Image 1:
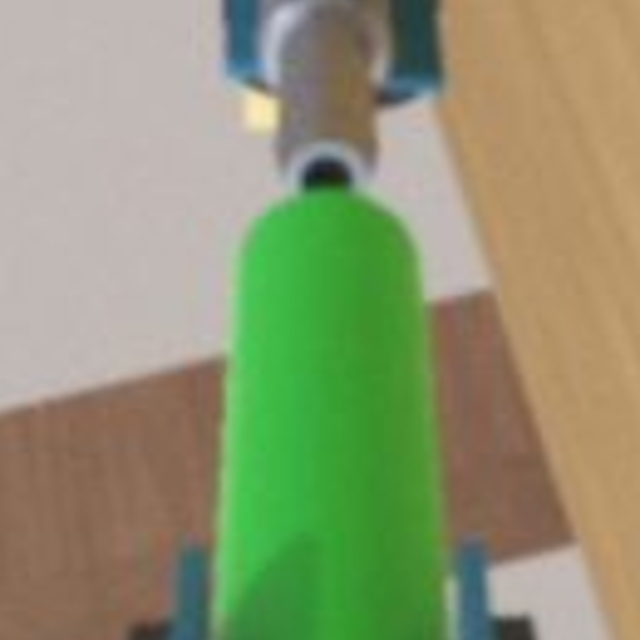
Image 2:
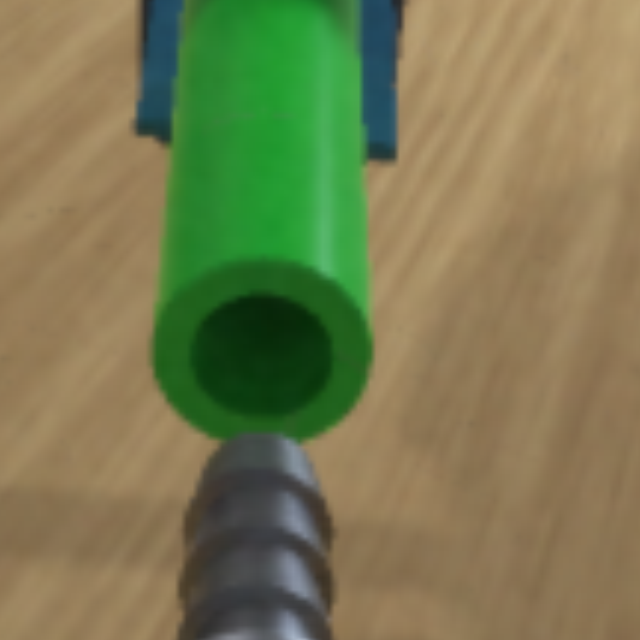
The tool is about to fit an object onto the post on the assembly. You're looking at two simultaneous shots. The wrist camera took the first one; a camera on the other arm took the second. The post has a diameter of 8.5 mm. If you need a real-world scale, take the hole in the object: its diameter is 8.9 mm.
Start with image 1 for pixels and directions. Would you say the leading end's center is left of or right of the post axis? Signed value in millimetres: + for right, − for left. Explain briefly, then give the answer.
Leading end at (327, 271), post at (326, 180)
Gap along the axis ≈ 12.4 mm
Pushed straight on, it lands at (326, 180)
Its miss has a component of 0.6 px left
Scale that way ≈ 12.64 px/mm
Offset = 0.6 / 12.64 = 0.0 mm
=> 0.0
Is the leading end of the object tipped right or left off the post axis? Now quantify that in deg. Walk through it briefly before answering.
Leading end at (327, 271)
30 mm back along its center line: (331, 557)
If it were straight, that would be at (331, 557)
The difference has a component of 0.0 px right
At about 16.4 px/mm, that's 0.0 / 16.4 = 0.0 mm
Its back end leans asin(0.0 / 30) = 0° that way
=> 0°
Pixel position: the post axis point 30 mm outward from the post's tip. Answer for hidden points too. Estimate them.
(330, 426)
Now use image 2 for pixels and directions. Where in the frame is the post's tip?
(259, 481)
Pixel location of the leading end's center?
(261, 356)
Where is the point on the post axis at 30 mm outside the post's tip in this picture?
(265, 208)
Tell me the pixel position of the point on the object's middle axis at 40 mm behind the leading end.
(269, 53)
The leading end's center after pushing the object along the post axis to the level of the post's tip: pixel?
(258, 480)
